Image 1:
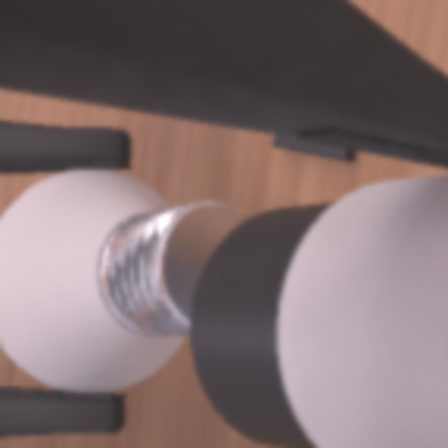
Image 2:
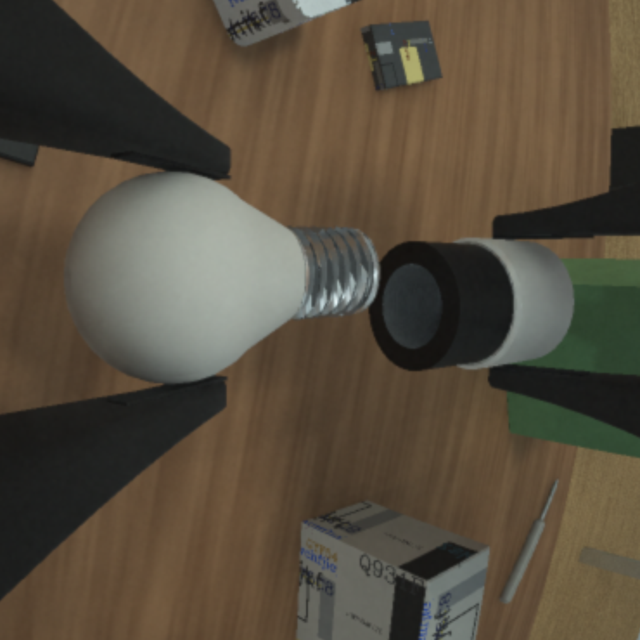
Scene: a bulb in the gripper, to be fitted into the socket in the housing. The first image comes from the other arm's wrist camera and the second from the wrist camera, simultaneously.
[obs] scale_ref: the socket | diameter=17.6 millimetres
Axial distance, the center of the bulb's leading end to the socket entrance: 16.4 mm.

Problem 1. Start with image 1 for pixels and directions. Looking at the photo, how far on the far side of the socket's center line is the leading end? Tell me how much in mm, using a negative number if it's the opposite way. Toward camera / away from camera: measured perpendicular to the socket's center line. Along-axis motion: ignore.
-0.4
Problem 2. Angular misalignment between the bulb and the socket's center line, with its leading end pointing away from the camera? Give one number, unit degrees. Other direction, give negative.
0
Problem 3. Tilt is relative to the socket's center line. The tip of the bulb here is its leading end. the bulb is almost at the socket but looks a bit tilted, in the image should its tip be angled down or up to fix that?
its tip should be angled down.
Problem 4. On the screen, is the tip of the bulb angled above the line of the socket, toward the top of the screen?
Yes
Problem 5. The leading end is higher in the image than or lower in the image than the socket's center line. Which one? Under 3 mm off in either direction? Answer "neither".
higher
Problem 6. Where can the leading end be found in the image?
[215, 267]
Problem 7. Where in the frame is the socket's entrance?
[294, 328]
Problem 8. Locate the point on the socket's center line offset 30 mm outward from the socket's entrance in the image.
[166, 322]
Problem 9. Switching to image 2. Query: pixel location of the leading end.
[352, 271]
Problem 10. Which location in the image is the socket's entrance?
[410, 306]
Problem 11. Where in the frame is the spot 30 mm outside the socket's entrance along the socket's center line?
[291, 310]
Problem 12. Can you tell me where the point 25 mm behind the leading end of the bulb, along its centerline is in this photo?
[237, 275]
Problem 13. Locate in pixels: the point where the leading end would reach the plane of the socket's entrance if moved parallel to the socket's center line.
[413, 271]
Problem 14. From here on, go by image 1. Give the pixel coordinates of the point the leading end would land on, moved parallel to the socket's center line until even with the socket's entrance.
[291, 264]
